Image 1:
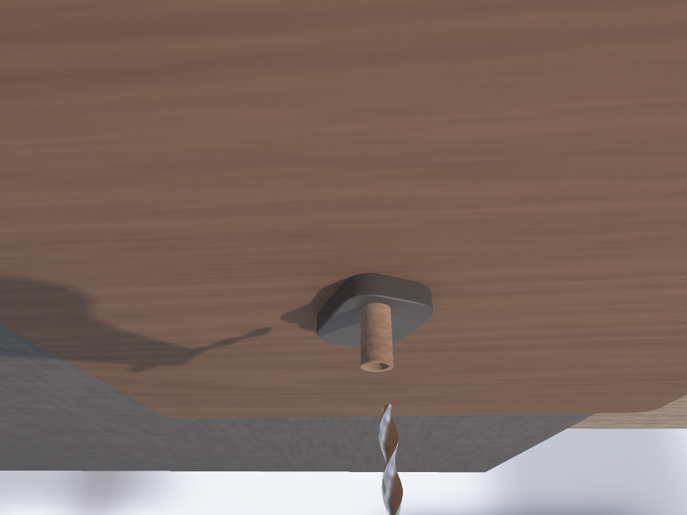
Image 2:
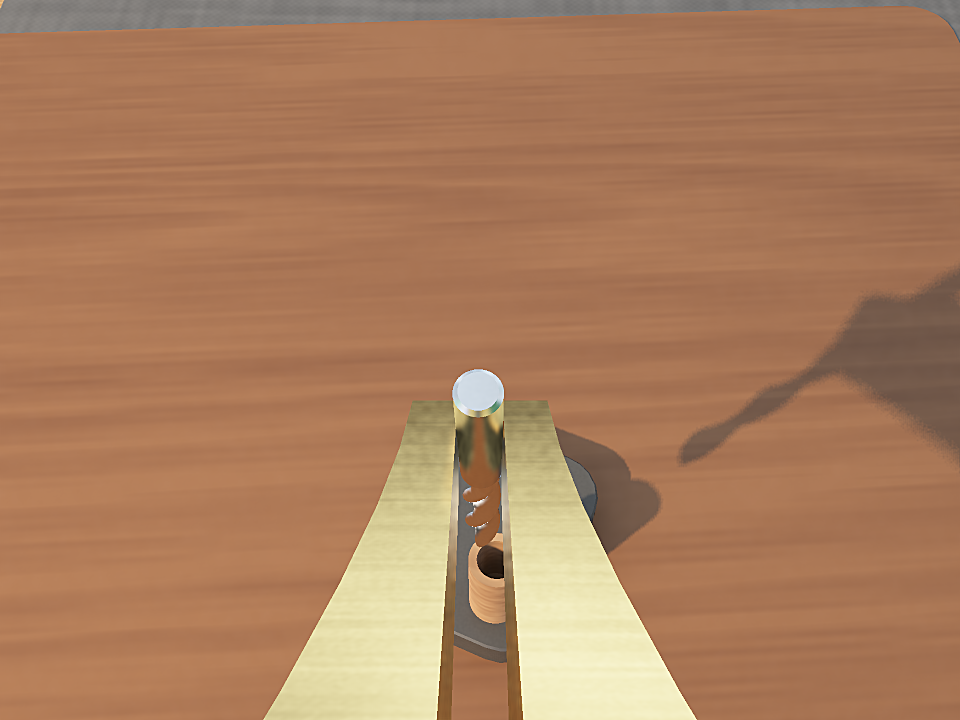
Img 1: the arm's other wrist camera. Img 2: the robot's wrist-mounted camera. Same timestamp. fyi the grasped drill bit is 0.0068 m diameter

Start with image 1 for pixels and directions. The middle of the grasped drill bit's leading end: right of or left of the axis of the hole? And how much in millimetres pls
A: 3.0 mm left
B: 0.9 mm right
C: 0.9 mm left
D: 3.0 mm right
D

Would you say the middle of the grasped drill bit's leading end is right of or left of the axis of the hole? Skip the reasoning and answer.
Right

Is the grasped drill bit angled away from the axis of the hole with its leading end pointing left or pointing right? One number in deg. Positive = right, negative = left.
-1

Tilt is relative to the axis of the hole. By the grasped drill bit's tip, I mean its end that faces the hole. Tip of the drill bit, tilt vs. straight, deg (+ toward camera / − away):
-10°

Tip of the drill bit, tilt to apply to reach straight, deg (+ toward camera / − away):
10°

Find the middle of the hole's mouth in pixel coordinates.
(377, 366)

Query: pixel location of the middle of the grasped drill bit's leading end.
(386, 408)

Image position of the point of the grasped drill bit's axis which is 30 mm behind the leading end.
(392, 500)

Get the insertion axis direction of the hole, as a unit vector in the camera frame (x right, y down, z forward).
[0.00, -0.85, 0.53]

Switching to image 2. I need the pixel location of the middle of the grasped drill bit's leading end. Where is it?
(483, 531)

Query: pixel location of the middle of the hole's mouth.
(496, 559)

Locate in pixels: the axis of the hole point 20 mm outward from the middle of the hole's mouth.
(498, 521)

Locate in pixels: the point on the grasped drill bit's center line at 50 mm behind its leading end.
(480, 453)

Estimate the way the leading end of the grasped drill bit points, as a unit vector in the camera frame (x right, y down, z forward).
[0.01, 0.40, 0.91]

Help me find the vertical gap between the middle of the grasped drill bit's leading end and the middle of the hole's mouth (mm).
15.1 mm

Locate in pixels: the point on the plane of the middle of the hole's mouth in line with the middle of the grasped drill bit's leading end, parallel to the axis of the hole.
(482, 559)

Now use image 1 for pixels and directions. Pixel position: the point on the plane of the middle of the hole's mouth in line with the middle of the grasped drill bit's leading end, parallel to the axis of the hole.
(385, 366)
